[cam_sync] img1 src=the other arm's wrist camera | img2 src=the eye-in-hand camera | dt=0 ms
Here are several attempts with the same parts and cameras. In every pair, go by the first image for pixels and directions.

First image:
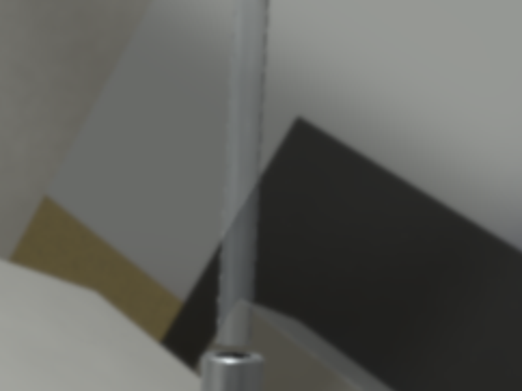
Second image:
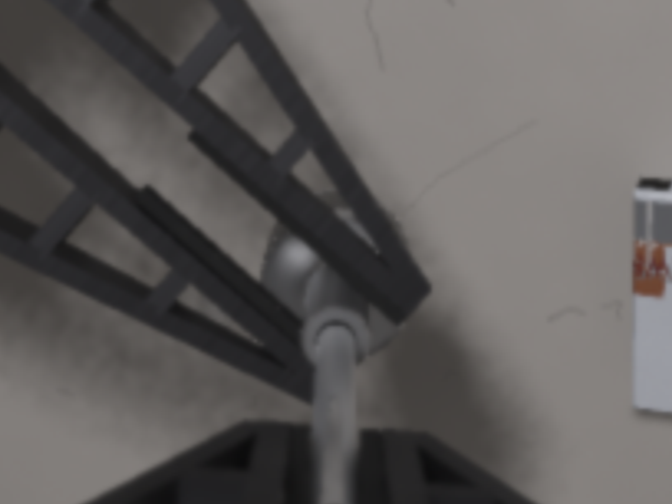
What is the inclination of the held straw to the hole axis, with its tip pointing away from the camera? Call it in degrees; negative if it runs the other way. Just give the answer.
0
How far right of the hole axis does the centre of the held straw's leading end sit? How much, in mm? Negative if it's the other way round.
0
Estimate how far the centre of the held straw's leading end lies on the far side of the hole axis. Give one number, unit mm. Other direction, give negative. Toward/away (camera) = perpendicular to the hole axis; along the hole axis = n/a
0

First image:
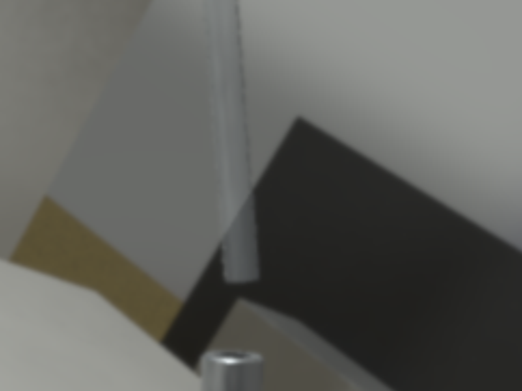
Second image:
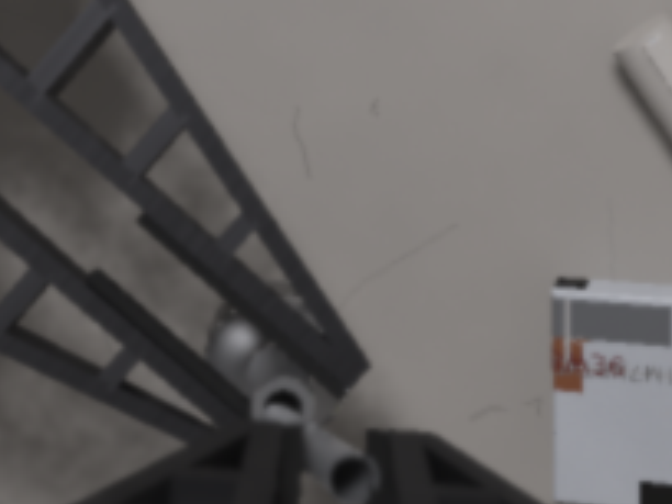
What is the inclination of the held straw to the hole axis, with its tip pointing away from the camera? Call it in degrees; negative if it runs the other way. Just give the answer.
1
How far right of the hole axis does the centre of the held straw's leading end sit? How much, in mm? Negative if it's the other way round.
1
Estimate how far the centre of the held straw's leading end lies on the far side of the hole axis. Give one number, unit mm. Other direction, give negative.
-1

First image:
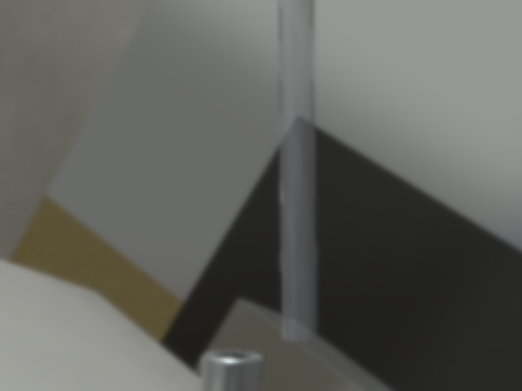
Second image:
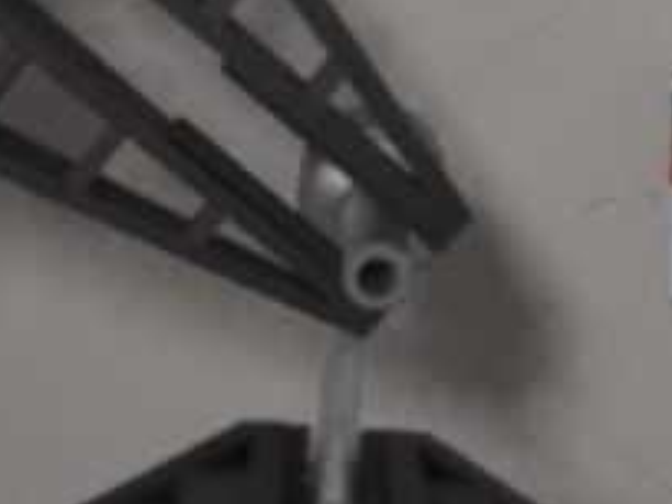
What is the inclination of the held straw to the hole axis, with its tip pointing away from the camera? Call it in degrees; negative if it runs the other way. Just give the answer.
5
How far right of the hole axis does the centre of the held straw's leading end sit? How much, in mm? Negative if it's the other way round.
10
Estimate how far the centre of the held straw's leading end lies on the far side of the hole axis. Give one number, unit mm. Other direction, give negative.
3

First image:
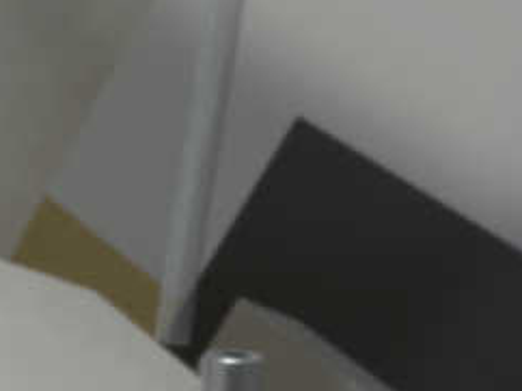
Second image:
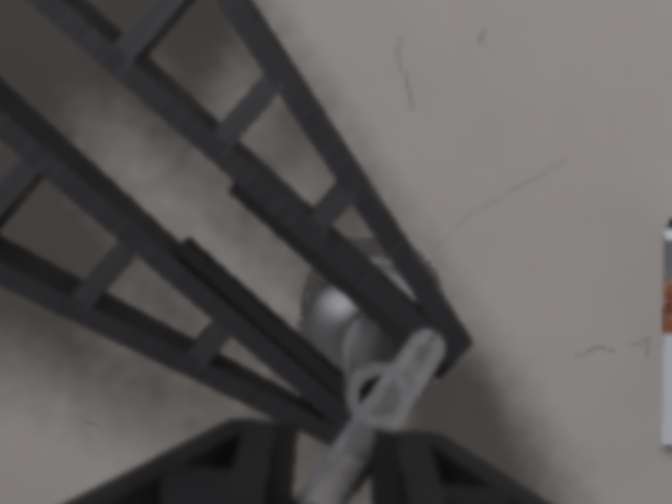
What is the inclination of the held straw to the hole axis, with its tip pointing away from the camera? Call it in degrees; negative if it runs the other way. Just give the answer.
8
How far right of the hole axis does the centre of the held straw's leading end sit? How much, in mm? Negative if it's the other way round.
-9

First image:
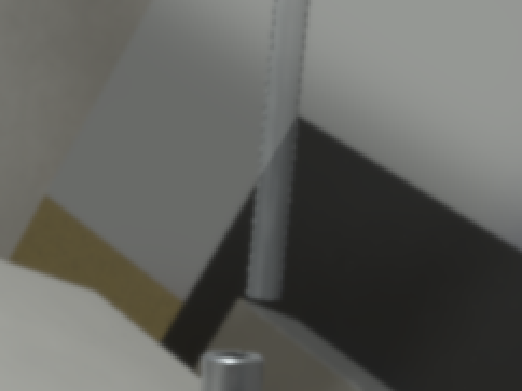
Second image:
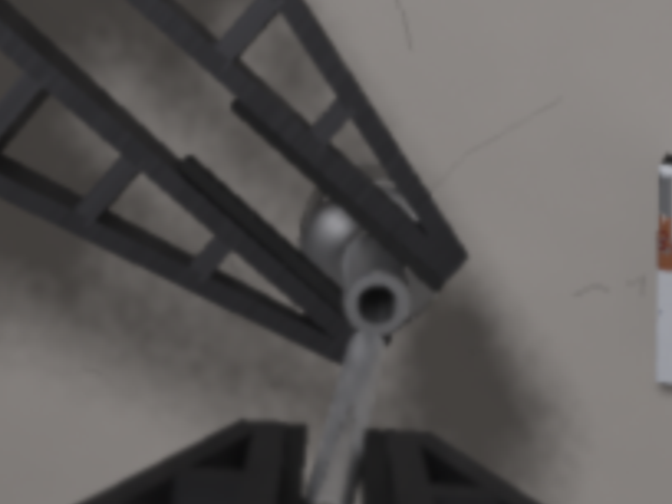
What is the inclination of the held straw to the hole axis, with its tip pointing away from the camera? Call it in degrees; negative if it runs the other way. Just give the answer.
3
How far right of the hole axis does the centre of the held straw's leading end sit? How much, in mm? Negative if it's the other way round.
4
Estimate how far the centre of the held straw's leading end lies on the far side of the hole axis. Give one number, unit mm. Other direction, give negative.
2

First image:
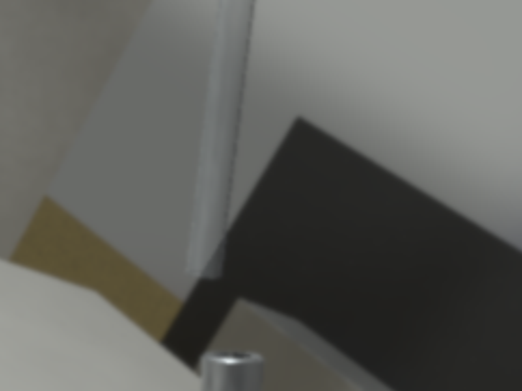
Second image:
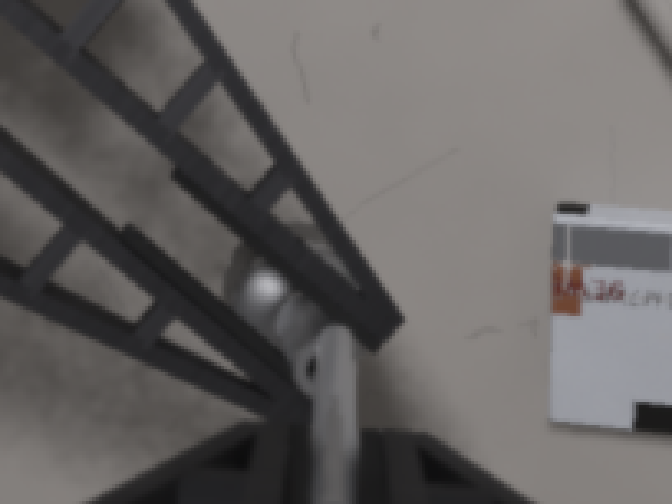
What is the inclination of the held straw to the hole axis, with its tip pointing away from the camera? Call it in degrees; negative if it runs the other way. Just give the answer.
4
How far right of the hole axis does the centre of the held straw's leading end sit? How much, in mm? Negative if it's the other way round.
-5
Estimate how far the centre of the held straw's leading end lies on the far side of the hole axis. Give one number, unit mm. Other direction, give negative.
-4
